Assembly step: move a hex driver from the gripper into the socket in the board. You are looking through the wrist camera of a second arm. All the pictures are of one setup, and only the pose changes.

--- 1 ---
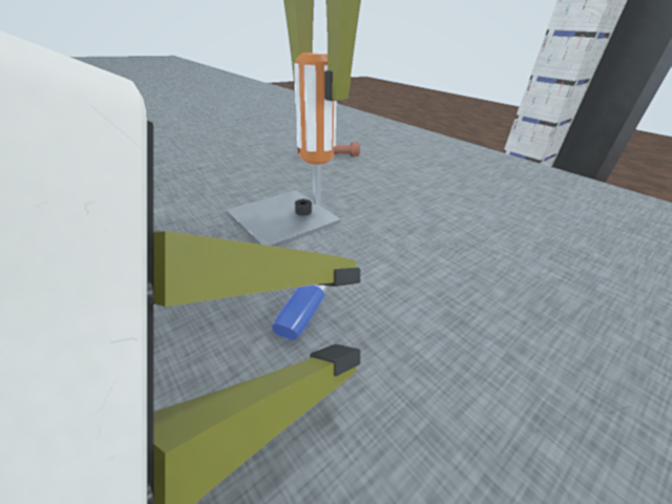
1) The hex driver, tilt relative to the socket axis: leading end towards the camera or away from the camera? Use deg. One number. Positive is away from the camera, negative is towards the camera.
-1.6
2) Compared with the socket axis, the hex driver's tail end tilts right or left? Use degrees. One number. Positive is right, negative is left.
-1.0
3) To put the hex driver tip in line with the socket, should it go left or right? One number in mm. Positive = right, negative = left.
-10.3
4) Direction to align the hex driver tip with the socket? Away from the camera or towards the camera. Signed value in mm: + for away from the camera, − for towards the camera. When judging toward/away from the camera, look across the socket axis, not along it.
2.1
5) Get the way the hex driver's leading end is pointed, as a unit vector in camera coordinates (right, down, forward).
[-0.02, 0.83, 0.56]

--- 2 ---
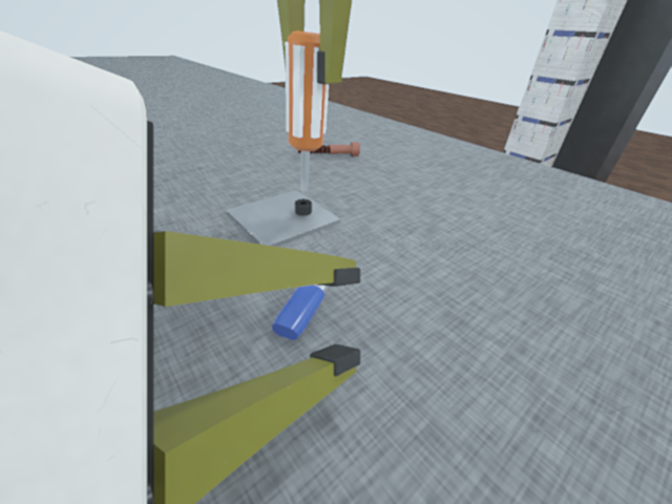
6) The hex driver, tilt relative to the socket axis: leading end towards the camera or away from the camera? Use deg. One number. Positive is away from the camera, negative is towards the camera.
3.1
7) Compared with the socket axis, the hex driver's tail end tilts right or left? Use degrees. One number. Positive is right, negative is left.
2.1
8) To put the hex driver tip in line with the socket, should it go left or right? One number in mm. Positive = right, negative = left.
-0.9
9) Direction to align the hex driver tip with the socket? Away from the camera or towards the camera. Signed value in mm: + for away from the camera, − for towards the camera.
1.1
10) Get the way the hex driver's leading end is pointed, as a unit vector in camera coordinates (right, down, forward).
[-0.09, 0.78, 0.62]

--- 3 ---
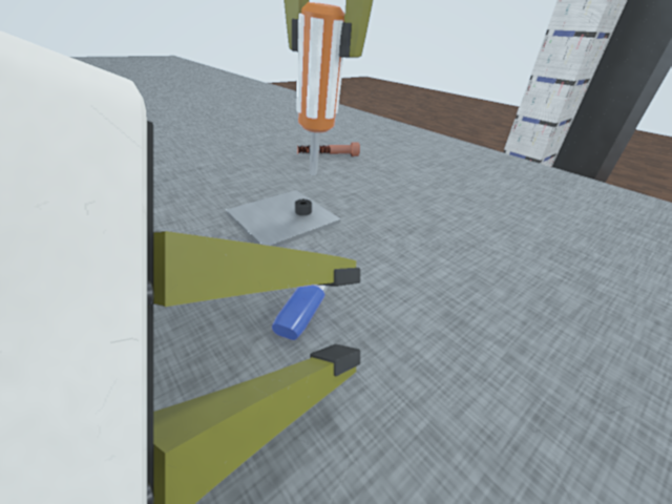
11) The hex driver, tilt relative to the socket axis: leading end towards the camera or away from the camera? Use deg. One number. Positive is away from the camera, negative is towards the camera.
5.8
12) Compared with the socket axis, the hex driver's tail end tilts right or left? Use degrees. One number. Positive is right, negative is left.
3.3
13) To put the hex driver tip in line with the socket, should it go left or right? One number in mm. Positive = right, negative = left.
-7.1
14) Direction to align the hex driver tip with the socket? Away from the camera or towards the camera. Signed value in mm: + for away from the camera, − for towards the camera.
1.7
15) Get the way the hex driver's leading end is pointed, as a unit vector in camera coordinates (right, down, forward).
[-0.11, 0.75, 0.66]

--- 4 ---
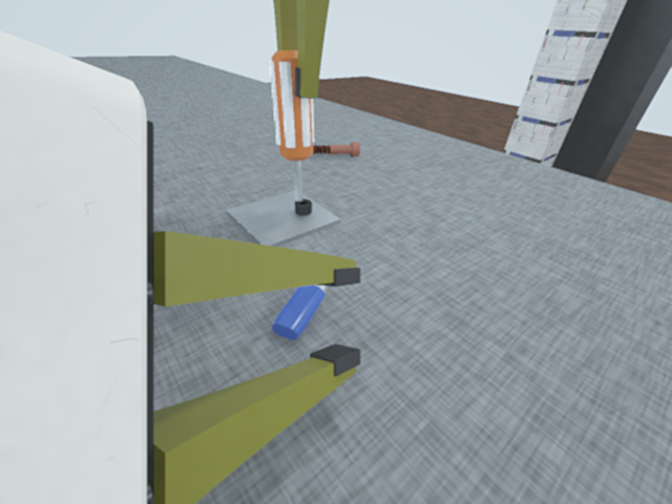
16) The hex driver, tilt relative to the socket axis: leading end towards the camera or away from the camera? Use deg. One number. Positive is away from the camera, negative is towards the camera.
-2.5
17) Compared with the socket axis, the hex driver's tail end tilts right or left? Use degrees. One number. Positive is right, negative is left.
-1.9
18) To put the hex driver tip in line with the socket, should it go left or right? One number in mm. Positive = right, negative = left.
3.0
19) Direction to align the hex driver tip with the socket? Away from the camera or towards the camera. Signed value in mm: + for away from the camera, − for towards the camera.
-2.3
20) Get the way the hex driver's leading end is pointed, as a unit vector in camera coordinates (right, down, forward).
[-0.01, 0.83, 0.55]

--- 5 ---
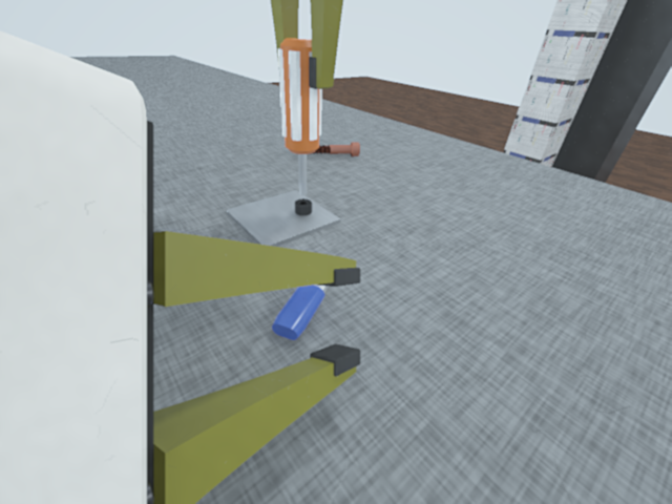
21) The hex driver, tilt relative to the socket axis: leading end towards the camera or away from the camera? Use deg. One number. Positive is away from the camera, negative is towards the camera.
0.0
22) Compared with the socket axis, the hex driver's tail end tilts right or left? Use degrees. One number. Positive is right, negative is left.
0.0
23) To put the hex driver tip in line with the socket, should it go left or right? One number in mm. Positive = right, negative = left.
0.1
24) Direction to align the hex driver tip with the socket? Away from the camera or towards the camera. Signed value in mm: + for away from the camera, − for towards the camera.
0.1
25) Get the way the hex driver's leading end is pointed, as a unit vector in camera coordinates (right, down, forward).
[-0.04, 0.81, 0.58]

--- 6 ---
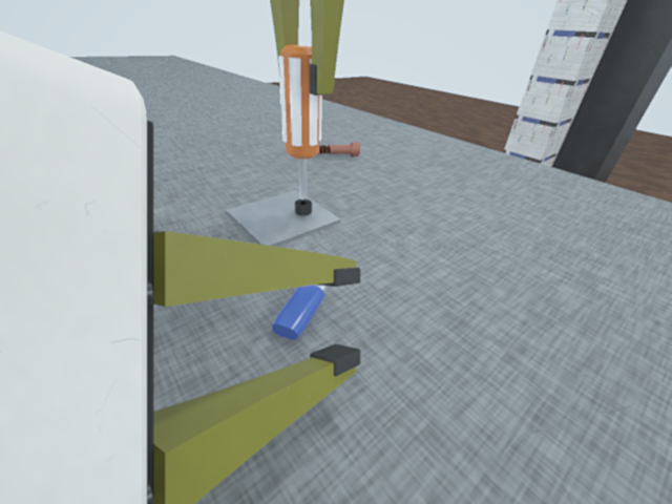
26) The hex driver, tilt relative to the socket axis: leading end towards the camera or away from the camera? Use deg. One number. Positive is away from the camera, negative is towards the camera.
0.0
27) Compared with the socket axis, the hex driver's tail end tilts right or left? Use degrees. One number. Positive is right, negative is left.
0.0
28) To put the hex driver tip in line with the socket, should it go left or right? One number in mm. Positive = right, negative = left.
0.0
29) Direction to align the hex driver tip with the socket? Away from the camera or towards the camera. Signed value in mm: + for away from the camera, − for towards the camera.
0.0
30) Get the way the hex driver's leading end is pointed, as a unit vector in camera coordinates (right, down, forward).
[-0.04, 0.81, 0.58]

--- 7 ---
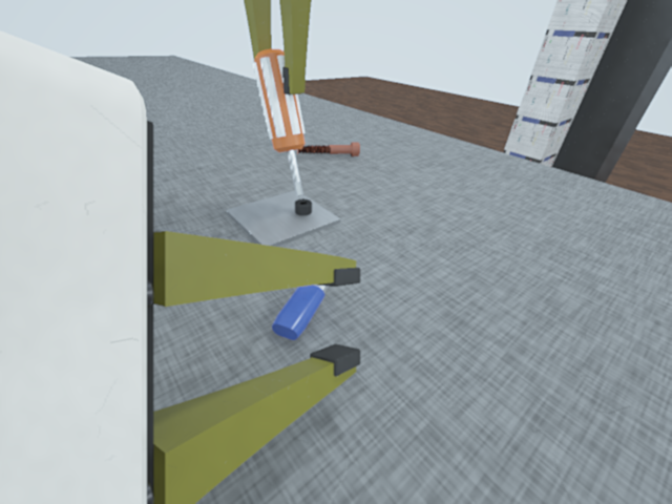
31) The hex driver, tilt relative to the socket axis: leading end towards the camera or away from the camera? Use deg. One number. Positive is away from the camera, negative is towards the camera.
-18.3
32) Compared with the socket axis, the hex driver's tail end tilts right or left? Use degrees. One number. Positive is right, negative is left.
-10.6
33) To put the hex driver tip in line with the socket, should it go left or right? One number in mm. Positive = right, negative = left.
2.6
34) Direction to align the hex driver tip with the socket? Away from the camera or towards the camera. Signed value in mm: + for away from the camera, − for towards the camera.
-5.3
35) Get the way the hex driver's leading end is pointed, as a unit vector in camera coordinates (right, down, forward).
[0.17, 0.93, 0.31]

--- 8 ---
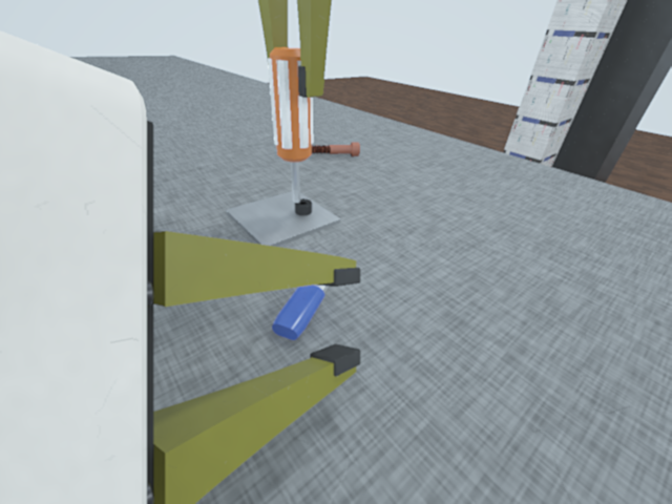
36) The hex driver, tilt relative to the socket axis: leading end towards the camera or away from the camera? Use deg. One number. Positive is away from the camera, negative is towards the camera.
-0.3
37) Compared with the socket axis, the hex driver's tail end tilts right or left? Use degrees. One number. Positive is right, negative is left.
-0.8
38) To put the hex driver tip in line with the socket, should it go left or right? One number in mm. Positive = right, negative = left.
4.9
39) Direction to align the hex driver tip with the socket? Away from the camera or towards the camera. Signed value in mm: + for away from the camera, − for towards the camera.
2.9
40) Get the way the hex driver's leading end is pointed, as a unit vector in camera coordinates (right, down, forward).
[-0.03, 0.81, 0.58]
